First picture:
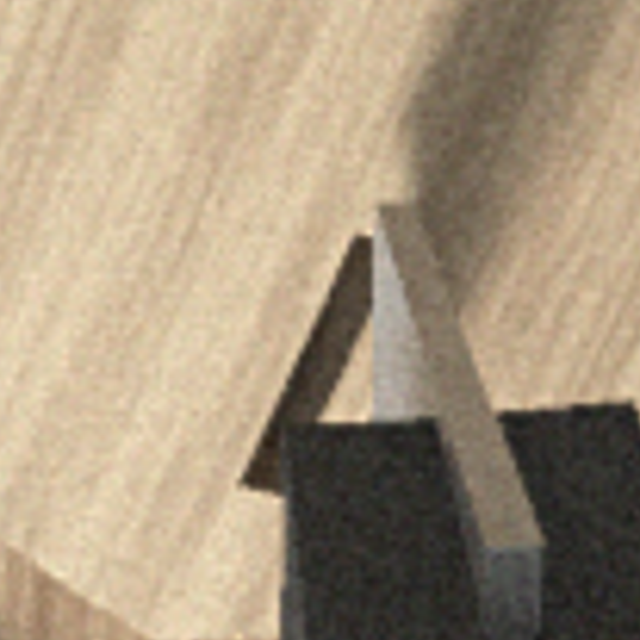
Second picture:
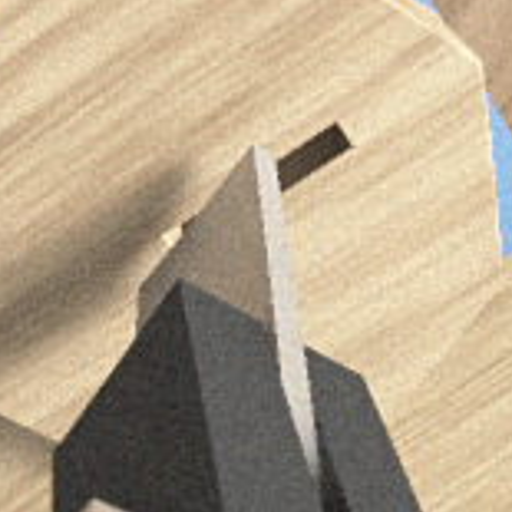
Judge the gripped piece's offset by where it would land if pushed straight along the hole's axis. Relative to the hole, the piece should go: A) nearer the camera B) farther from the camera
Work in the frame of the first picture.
B
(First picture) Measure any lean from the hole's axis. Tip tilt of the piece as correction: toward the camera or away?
As correction, the tip should be tilted 6° toward the camera.
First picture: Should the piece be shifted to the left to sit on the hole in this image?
Yes
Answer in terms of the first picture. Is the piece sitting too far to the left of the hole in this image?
No
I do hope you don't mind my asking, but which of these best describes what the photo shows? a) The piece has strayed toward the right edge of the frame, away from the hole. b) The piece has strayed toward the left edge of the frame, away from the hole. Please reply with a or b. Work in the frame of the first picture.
a
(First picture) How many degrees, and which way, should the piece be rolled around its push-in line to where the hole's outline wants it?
21° clockwise.
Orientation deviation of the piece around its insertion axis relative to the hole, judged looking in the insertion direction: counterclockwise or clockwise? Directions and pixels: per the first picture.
counterclockwise
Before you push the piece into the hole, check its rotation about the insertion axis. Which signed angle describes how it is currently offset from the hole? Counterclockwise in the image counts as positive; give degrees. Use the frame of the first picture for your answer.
+21°
